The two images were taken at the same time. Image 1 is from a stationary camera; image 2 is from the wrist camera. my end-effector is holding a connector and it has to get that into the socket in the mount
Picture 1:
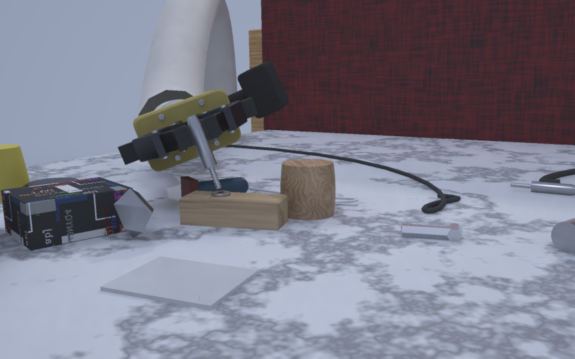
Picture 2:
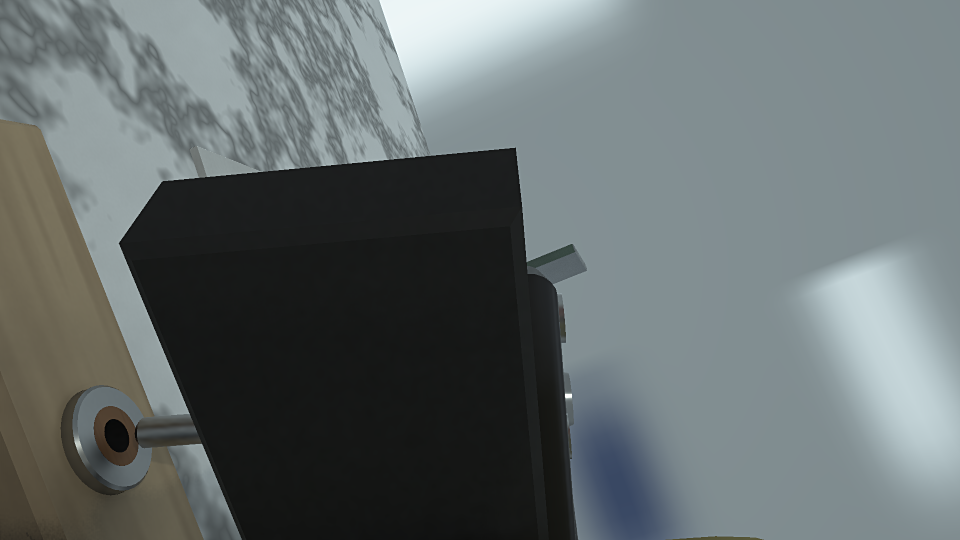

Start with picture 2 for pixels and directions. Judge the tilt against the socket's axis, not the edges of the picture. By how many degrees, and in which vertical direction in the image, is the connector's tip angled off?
17° up
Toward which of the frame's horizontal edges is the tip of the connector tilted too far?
Toward the top edge
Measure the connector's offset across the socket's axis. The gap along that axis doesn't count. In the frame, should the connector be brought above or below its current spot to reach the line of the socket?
Above
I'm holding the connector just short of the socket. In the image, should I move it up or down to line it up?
up
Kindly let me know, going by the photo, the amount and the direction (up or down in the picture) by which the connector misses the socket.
Down, 0.8 mm
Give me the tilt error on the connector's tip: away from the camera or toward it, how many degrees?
Toward the camera, 8°
